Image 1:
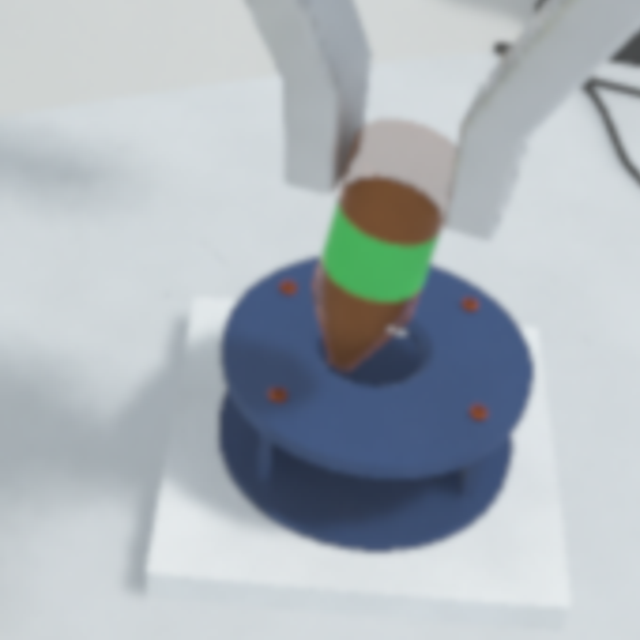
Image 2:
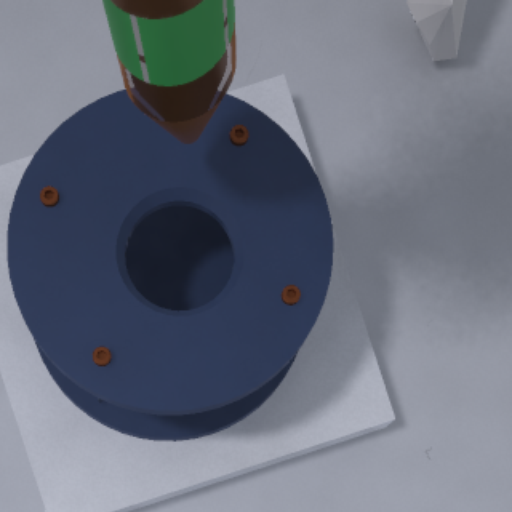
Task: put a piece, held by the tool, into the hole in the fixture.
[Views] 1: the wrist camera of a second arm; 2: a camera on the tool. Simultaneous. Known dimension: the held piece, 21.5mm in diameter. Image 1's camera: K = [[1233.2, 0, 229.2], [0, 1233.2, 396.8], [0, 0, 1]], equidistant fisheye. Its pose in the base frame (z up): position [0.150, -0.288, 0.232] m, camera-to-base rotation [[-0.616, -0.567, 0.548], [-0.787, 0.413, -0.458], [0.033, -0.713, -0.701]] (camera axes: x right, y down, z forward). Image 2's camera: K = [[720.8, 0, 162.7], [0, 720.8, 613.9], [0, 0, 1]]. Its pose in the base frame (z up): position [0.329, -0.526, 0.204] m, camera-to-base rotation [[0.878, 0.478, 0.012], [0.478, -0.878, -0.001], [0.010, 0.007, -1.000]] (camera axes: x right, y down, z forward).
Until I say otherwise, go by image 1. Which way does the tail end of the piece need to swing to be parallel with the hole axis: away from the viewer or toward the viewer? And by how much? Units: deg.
2° away
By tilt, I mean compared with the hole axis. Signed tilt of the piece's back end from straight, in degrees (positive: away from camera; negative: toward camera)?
-2°
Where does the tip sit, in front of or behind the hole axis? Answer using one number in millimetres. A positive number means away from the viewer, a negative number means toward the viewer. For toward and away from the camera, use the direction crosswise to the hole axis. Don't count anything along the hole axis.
-19.4
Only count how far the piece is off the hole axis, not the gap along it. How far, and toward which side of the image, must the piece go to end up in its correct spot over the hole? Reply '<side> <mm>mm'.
right 6.2mm
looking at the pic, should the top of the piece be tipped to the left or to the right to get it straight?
left
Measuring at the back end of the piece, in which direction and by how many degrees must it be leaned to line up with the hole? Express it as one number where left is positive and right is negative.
+8°
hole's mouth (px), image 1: [371, 343]
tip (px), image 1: [341, 362]
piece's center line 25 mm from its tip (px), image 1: [369, 278]
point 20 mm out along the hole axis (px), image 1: [381, 278]
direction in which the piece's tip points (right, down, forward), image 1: [-0.16, 0.67, 0.73]
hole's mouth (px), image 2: [180, 251]
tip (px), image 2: [188, 131]
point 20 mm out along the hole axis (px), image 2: [183, 202]
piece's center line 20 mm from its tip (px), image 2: [178, 61]
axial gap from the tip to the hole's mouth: 10.6 mm
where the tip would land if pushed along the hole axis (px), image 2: [186, 162]
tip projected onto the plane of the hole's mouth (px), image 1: [337, 396]
